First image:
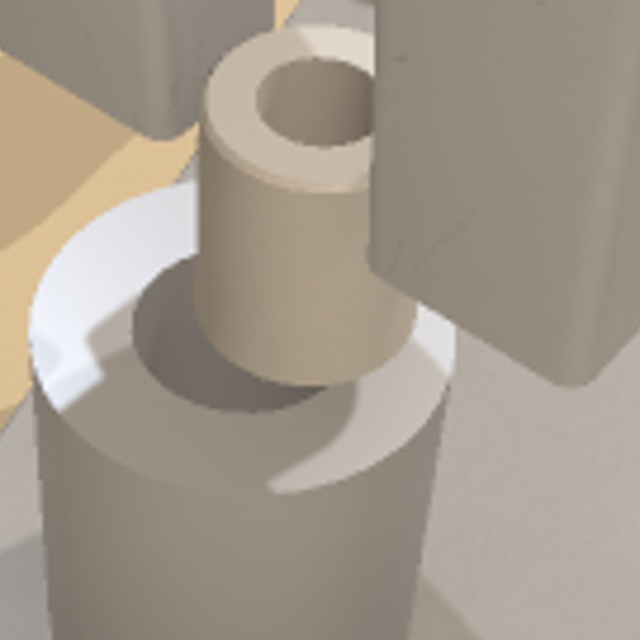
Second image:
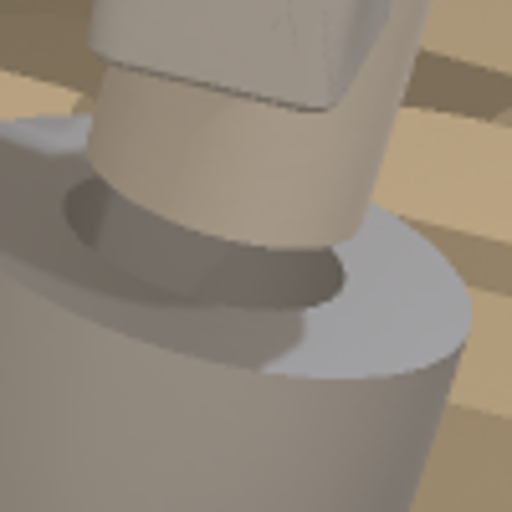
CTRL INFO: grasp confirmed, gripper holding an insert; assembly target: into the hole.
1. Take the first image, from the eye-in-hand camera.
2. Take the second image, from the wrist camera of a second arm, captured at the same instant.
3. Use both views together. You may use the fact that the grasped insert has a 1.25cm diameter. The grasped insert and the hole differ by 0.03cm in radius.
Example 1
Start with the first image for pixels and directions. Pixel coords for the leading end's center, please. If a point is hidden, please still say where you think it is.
[306, 301]

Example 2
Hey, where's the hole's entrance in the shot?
[243, 327]

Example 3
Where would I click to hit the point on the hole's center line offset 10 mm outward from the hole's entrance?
[249, 205]

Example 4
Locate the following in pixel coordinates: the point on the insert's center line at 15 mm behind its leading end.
[321, 101]

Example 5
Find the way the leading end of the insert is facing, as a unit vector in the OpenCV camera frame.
[-0.06, 0.61, 0.79]

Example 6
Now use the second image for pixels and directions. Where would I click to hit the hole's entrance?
[204, 240]

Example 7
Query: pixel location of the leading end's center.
[224, 181]

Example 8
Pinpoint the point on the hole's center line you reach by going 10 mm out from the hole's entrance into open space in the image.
[264, 37]

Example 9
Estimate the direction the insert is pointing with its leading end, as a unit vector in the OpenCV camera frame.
[-0.25, 0.90, 0.37]

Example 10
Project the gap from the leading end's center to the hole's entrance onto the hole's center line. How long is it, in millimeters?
4.6 mm

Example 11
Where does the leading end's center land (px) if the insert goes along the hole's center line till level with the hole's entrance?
[196, 274]

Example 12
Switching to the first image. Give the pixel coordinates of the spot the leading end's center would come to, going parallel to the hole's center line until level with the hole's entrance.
[302, 355]

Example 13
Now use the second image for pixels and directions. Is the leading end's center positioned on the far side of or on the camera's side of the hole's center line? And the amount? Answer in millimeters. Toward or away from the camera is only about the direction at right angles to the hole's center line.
camera's side, 4.0 mm

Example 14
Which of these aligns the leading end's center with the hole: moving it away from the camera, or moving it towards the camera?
away

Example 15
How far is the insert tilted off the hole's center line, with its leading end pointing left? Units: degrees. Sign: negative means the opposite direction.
0
